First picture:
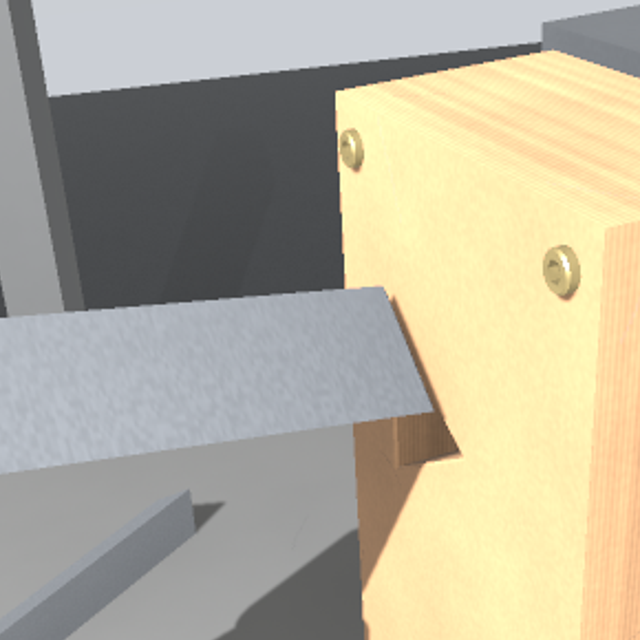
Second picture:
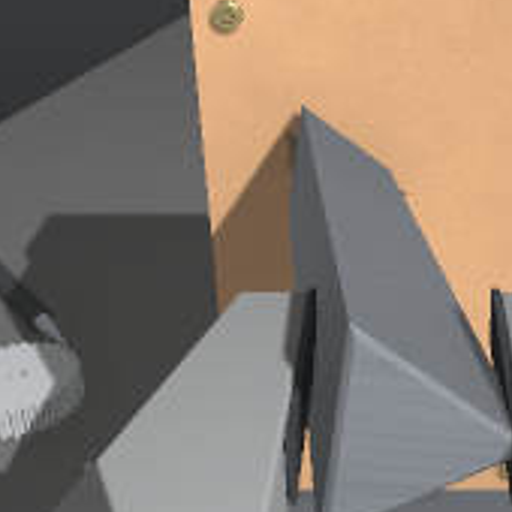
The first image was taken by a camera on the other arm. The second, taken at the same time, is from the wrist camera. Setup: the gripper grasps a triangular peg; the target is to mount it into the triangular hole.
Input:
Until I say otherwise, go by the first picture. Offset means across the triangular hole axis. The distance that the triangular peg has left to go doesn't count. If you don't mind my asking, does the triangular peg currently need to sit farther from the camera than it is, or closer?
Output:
farther

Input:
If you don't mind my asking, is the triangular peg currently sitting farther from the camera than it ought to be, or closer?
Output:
closer

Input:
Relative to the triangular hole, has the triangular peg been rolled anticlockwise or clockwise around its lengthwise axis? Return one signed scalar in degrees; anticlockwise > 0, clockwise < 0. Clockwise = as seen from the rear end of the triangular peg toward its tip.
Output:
-9

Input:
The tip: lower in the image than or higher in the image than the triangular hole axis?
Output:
higher

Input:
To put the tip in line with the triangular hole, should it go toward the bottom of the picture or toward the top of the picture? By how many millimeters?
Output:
down, 6.3 mm

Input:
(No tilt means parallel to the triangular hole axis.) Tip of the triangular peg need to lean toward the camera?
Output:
Yes

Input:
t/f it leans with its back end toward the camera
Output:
true

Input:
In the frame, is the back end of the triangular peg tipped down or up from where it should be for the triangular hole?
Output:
up

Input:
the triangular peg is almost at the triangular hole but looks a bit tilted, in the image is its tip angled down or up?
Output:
its tip is angled down.
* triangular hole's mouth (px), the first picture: x=414, y=415
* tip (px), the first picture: x=392, y=368
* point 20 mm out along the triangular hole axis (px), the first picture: x=265, y=455
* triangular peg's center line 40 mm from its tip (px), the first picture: x=80, y=406
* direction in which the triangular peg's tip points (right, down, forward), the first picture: [0.87, -0.16, 0.47]
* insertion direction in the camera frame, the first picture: [0.93, -0.26, 0.26]
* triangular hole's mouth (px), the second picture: x=330, y=195
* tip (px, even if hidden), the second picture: x=326, y=161
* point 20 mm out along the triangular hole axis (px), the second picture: x=320, y=257
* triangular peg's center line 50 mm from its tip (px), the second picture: x=355, y=267
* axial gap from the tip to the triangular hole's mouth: 2.8 mm
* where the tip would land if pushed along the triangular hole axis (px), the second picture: x=327, y=154
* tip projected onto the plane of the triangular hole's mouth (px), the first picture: x=413, y=362

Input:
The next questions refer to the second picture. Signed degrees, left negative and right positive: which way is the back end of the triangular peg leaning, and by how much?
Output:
+6°
